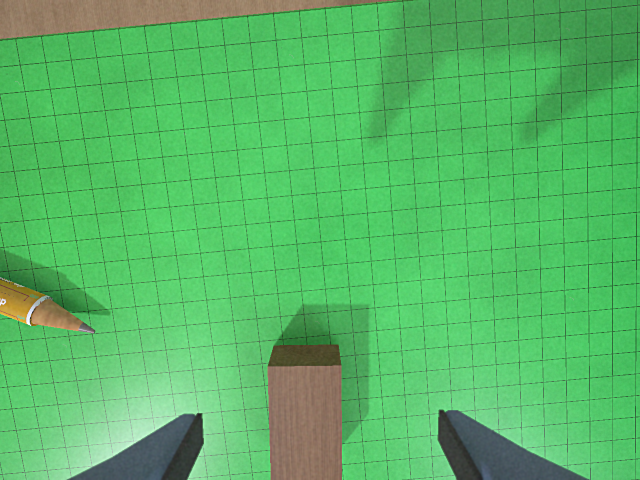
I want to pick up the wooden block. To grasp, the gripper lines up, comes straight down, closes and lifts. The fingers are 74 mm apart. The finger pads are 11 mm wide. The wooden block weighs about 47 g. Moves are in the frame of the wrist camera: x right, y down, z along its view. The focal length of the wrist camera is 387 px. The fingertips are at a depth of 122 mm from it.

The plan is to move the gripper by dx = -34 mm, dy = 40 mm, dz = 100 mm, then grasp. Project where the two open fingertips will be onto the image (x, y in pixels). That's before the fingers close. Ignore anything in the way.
[197, 413] and [326, 411]

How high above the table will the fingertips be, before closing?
16 mm

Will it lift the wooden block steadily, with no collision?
No
